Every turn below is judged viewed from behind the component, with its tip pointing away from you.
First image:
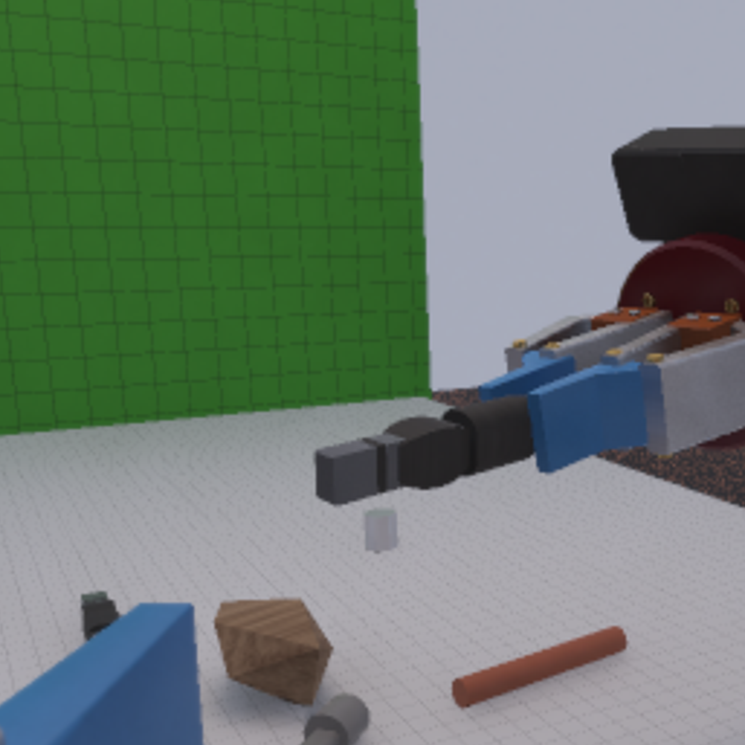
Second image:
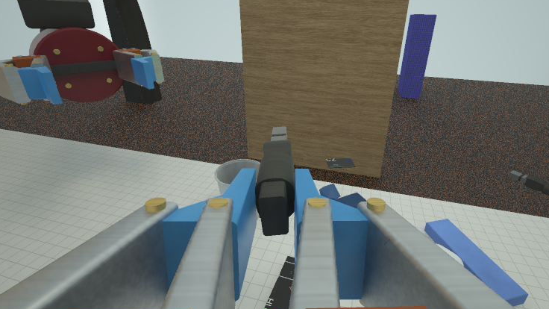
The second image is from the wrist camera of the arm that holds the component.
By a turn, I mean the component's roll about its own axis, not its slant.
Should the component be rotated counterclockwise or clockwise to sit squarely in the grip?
Clockwise
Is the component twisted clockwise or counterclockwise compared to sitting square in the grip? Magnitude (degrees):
Counterclockwise, 5 degrees
